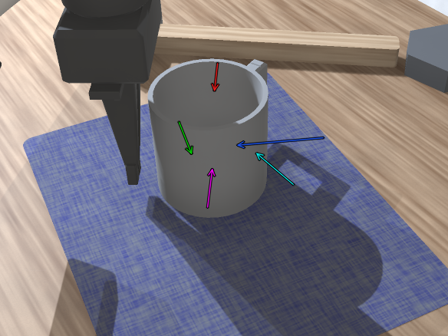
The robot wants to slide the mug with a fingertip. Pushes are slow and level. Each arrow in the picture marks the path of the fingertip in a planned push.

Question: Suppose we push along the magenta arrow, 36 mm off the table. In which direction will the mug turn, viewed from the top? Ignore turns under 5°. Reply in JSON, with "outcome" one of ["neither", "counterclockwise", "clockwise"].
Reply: {"outcome": "neither"}
